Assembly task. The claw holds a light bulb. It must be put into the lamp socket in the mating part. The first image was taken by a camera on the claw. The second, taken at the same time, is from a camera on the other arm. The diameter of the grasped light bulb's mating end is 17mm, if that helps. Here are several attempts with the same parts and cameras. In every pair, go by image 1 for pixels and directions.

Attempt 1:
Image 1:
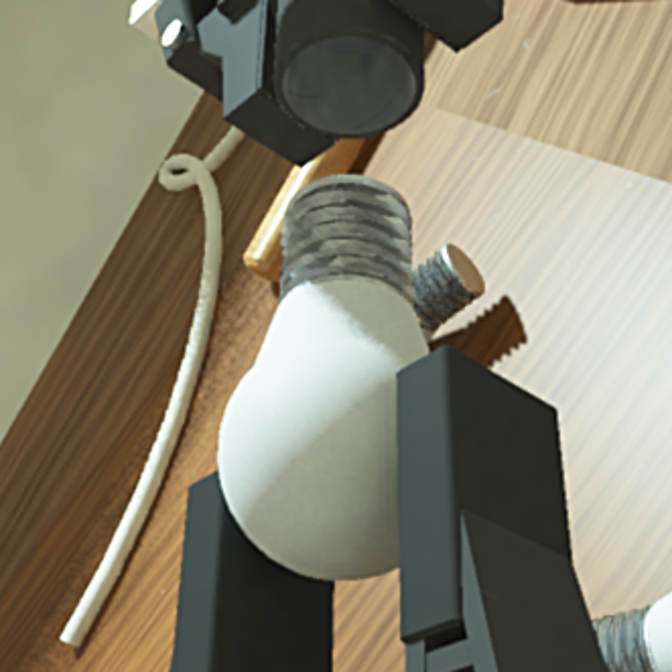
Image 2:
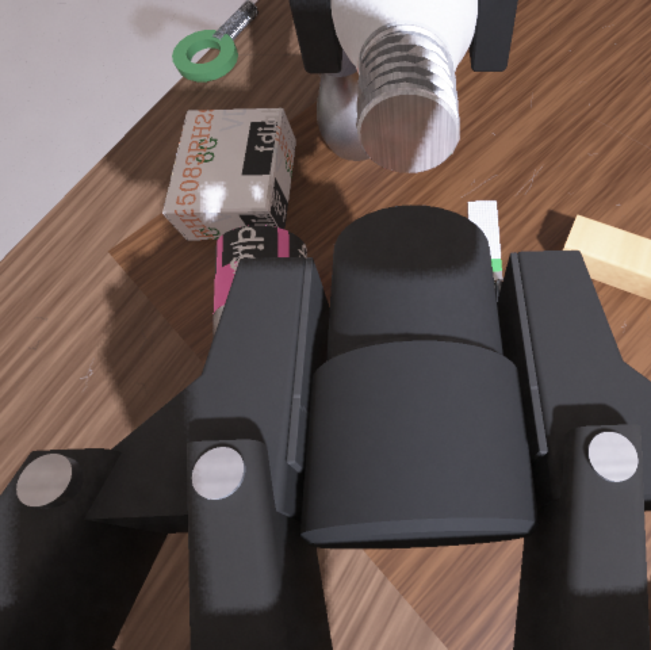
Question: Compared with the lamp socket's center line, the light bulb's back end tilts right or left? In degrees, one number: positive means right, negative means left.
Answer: 0
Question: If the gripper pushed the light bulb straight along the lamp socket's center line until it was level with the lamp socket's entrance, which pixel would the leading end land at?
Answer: (349, 87)

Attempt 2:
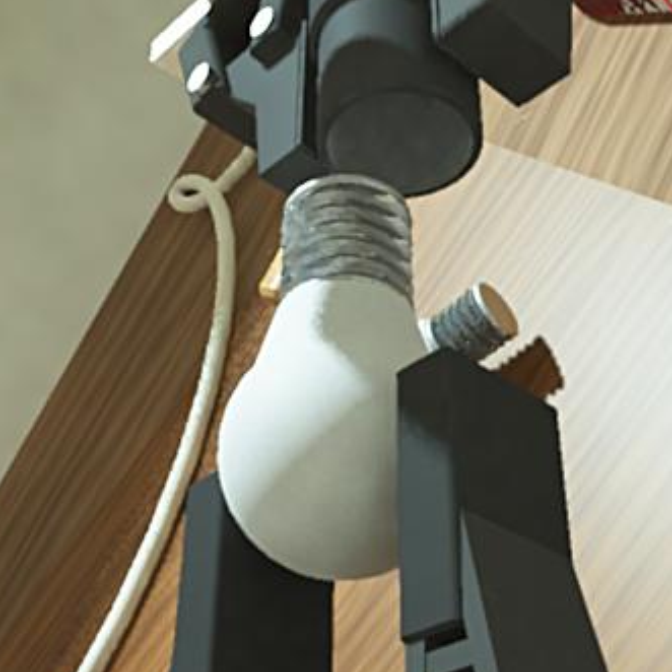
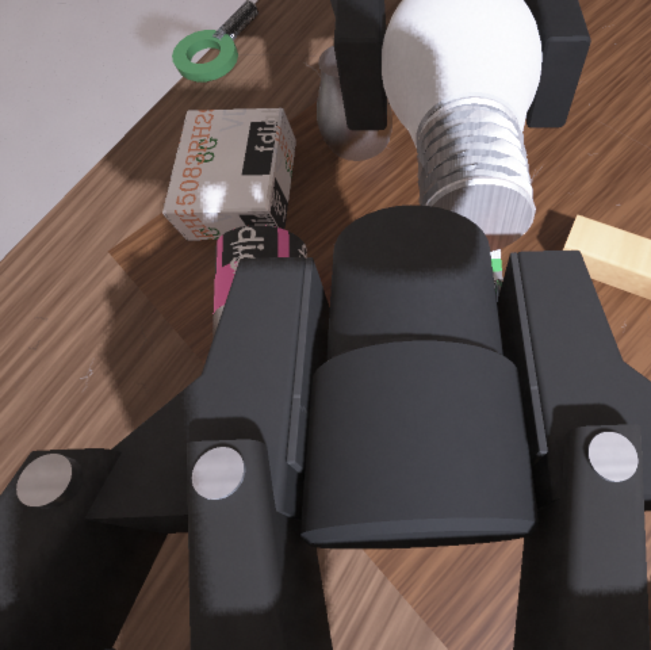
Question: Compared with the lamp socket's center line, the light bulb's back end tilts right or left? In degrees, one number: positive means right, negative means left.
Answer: 0
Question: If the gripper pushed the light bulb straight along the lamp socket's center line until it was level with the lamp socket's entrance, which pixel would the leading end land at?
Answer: (348, 182)
